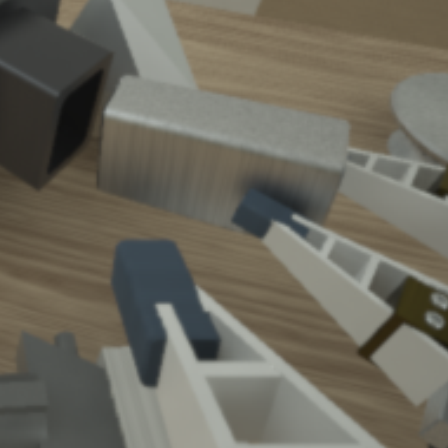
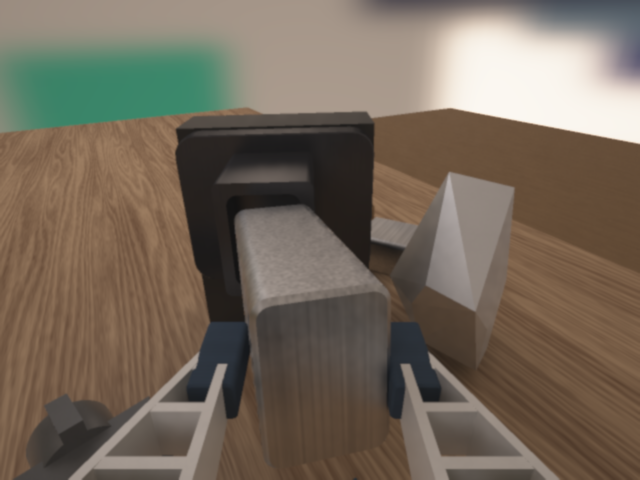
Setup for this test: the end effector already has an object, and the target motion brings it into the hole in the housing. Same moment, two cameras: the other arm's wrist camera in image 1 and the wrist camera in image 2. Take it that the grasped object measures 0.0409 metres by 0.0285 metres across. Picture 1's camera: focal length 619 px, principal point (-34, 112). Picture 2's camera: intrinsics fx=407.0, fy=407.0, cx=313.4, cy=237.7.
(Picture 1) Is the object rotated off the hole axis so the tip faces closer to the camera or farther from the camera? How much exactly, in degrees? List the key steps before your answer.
If it were straight, the object would be seen about 75° from end-on
It's seen about 78° from end-on
Its rear end leans 78 - 75 = 3° farther from the camera, so its tip points closer to the camera
So: closer, 3 degrees

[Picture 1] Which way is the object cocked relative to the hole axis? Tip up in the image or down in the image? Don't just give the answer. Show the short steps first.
Tip at (109, 133)
50 mm back along its center line: (248, 167)
If it were straight, that would be at (232, 203)
The difference has a component of 38.5 px up in the image
At about 2.88 px/mm, that's 38.5 / 2.88 = 13.4 mm
Its rear end leans asin(13.4 / 50) = 16° that way, so its tip points down in the image
So: down

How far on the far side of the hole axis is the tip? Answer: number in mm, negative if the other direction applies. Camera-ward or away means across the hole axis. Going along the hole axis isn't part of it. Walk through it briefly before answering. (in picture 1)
Picture 1: tip at (109, 133), hole at (74, 122)
Picture 2: tip at (276, 258), hole at (266, 242)
Let g be the gap along the axis, d the offset away from picture 1's camera, and s the offset downward in picture 1
s ≈ -3.2 mm
In picture 1 it looks 13.4 mm out along the axis: 0.95 g + 0.32 d = 13.4
In picture 2 it looks 5.0 mm across the axis (right is positive): 0.89 d - 0.46 s = 5.0
Solving: g = 12.8 mm, d = 4.0 mm
So: +4.0

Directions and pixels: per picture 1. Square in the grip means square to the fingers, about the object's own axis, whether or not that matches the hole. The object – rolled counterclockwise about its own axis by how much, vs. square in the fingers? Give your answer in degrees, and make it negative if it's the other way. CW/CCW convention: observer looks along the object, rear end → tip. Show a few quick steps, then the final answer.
Across its tip, its midline runs from (106, 170) to (113, 92)
Square in the fingers, that would run from (105, 172) to (113, 90)
So it's rolled about 3° counterclockwise
So: +3

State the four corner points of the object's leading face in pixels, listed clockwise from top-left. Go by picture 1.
(123, 74), (116, 151), (95, 191), (101, 111)

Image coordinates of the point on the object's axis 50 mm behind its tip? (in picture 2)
(302, 322)

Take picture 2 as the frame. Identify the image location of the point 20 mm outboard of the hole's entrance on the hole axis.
(261, 268)

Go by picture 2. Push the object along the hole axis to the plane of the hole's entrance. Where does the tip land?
(279, 243)

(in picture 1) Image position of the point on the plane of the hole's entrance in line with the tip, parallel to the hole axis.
(81, 117)

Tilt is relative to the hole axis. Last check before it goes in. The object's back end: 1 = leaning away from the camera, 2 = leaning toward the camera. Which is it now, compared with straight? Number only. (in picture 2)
2

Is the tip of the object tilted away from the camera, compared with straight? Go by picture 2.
Yes
